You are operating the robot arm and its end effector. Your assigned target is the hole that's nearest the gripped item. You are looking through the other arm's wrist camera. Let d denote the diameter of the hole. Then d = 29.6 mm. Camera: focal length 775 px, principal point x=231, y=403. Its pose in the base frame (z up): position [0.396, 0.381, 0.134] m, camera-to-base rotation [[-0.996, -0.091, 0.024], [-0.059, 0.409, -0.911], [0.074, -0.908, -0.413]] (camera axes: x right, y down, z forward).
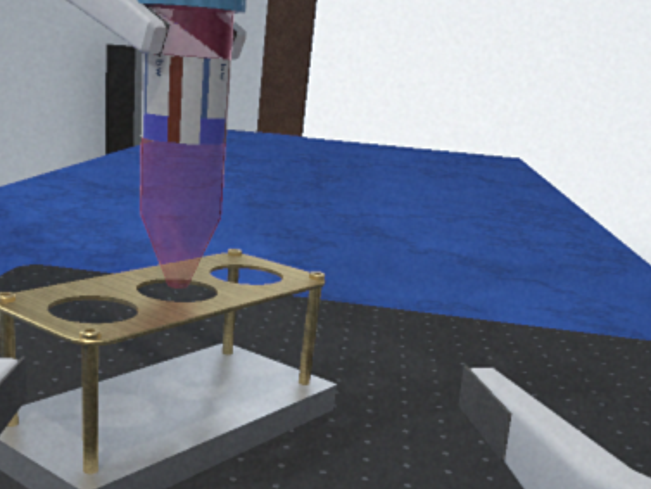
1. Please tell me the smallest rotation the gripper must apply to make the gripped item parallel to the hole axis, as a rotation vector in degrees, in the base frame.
[0, 0, 0]
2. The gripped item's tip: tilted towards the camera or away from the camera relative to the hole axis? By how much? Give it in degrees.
0°
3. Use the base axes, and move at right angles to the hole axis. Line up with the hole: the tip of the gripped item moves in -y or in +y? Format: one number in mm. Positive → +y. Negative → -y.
-1
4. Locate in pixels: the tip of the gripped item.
x=177, y=285
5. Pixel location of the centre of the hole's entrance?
x=177, y=289
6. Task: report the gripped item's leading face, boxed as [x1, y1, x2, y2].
[168, 282, 187, 288]
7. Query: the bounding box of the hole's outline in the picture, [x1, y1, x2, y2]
[136, 278, 217, 302]
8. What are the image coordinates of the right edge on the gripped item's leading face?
x=187, y=286
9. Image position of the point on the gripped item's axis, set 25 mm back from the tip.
x=180, y=215
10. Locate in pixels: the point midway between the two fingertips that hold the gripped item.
x=199, y=43
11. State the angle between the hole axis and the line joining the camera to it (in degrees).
74
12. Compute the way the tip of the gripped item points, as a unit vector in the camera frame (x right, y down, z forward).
[-0.07, 0.91, 0.41]
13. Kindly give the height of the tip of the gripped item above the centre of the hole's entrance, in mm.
2
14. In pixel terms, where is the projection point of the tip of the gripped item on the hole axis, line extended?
x=177, y=285
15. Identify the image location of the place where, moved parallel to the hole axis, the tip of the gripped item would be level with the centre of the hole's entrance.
x=177, y=290
